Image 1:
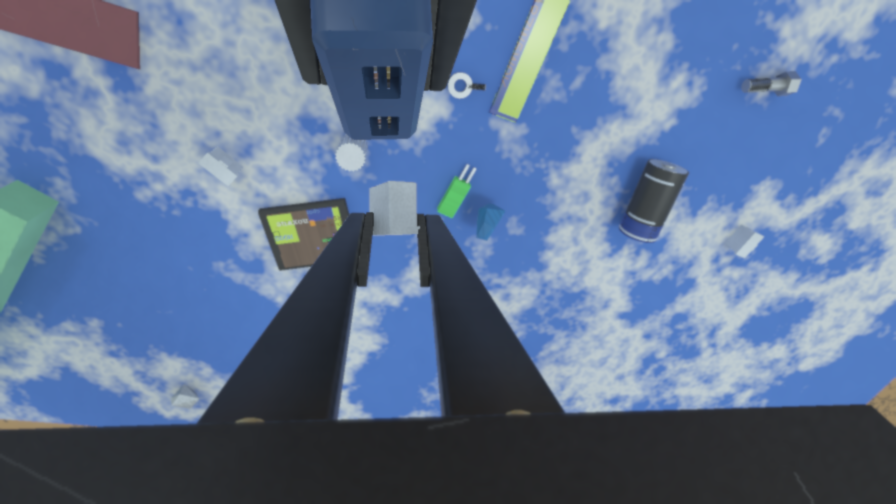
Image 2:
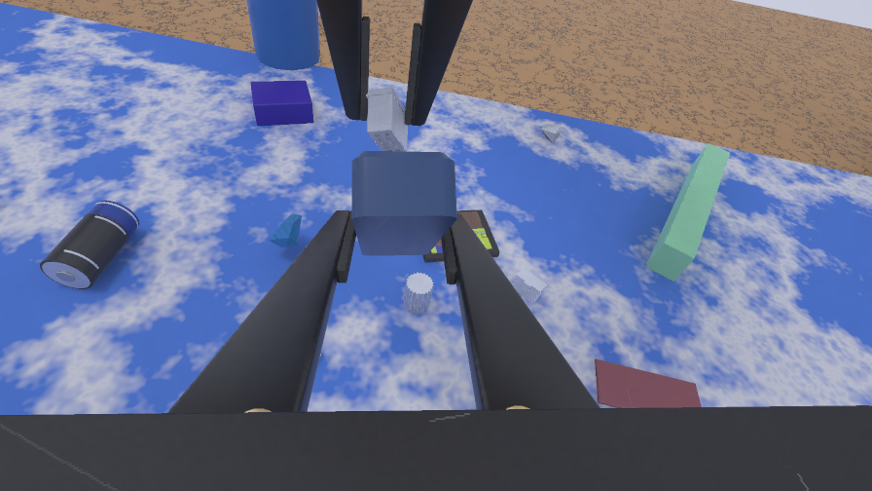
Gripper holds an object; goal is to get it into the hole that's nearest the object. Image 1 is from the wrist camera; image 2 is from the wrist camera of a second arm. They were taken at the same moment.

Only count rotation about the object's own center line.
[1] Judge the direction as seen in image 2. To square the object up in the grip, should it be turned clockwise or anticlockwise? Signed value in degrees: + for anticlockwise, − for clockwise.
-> -22

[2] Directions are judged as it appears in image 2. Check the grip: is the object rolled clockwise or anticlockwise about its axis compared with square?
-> anticlockwise
